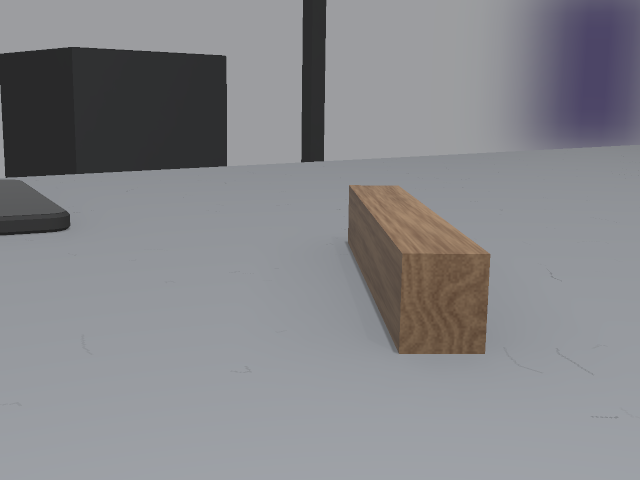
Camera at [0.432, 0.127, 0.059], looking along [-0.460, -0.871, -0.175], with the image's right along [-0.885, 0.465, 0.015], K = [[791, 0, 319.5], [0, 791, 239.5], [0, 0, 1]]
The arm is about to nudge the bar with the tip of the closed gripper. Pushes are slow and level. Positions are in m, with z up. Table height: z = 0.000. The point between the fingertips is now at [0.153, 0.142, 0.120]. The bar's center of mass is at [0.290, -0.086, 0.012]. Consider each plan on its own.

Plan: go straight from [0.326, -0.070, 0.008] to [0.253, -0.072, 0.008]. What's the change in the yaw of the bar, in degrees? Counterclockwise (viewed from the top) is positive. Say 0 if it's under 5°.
44

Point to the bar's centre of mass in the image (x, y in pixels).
[398, 246]

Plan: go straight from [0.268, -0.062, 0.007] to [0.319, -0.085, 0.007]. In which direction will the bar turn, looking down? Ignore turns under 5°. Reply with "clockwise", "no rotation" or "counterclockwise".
clockwise

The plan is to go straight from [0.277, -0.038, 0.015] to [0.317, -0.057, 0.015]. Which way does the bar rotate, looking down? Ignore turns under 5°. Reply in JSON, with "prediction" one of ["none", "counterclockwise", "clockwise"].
{"prediction": "clockwise"}

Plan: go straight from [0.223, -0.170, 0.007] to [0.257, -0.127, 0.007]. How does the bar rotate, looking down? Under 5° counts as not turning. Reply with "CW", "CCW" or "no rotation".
no rotation

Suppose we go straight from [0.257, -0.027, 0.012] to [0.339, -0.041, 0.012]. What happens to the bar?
It slides, and turns clockwise by about 25° (seen from above).

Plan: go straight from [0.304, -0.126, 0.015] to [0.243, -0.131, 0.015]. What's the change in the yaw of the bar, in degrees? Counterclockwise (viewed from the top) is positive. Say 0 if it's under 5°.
-24

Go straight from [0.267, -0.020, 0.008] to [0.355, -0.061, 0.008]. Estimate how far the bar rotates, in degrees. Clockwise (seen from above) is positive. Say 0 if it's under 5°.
40

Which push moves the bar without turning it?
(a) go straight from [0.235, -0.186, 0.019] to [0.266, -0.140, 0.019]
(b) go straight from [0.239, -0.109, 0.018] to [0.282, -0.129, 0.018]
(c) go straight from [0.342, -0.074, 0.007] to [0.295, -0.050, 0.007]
(a)

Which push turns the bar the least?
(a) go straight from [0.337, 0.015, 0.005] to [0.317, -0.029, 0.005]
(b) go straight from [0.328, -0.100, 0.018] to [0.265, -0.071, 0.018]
(a)

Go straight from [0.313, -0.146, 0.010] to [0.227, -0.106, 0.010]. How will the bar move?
It slides, and turns clockwise by about 40° (seen from above).
